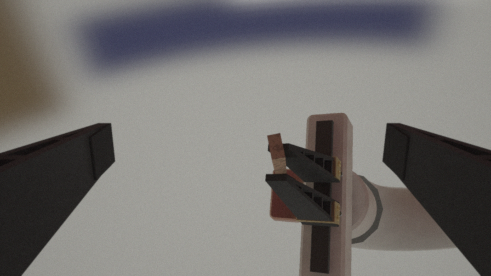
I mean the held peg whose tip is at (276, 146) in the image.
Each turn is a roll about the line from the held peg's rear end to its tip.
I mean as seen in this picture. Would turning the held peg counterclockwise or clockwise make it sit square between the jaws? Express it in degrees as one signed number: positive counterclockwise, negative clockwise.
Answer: -15
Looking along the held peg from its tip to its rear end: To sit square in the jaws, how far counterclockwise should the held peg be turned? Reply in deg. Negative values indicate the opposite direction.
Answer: -15
